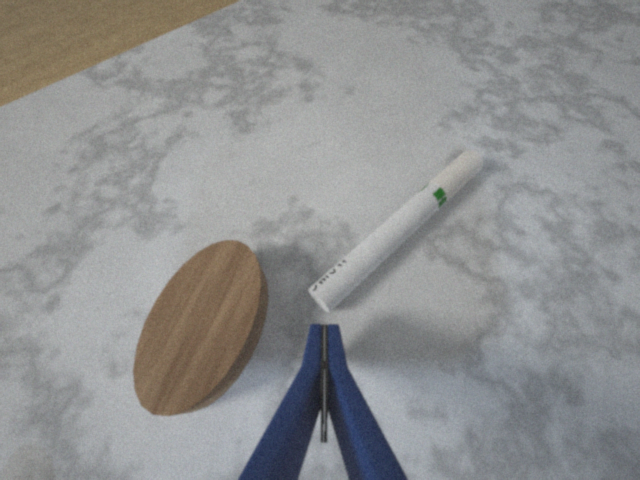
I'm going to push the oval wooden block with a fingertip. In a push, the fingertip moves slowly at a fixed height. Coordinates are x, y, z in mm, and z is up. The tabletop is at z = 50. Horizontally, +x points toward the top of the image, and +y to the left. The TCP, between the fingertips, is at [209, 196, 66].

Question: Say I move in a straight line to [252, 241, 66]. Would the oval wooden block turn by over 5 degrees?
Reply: Yes

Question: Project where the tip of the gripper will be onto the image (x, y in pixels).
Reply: [239, 259]

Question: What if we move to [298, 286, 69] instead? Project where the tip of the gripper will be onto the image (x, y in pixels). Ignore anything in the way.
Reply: [174, 188]

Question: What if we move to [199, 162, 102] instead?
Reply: [428, 362]
